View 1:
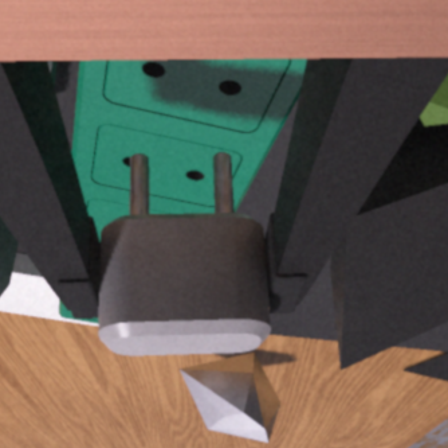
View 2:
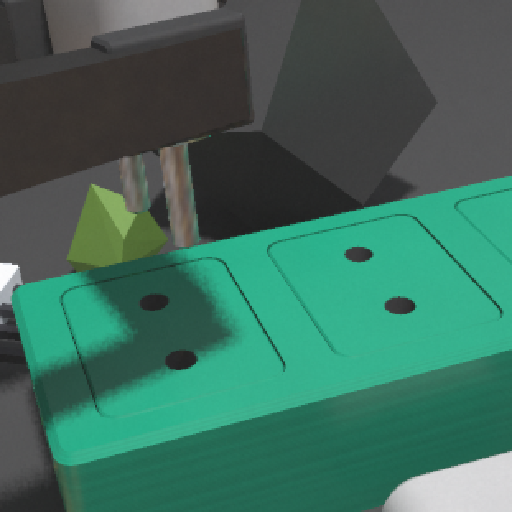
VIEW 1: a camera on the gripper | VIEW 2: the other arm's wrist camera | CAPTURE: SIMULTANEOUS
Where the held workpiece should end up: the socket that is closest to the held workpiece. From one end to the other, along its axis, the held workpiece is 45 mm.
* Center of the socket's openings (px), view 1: (192, 78)
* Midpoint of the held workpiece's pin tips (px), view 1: (180, 156)
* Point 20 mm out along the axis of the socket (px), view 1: (182, 148)
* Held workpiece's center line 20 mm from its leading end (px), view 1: (182, 234)
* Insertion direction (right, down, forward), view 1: [0.09, -0.91, 0.41]
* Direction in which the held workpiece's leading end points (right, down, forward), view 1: [-0.04, -0.93, 0.38]
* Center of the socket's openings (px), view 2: (166, 329)
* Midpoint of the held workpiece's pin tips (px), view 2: (161, 226)
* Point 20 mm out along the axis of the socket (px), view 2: (154, 235)
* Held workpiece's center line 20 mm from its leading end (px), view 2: (143, 109)
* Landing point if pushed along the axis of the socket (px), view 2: (174, 328)
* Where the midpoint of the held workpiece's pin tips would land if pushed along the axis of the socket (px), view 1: (190, 82)

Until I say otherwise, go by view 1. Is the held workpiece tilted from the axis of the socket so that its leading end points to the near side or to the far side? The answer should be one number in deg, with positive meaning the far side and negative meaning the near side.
-1

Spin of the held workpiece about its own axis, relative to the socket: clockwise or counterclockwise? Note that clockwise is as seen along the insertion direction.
Counterclockwise

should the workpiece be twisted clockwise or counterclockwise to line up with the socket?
clockwise

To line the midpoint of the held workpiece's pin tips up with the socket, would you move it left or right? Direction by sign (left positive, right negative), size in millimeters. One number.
0

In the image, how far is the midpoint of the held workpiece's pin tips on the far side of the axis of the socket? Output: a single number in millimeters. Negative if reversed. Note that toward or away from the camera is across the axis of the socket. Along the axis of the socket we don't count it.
1

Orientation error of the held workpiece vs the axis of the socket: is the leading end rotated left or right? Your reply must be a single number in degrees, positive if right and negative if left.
-8
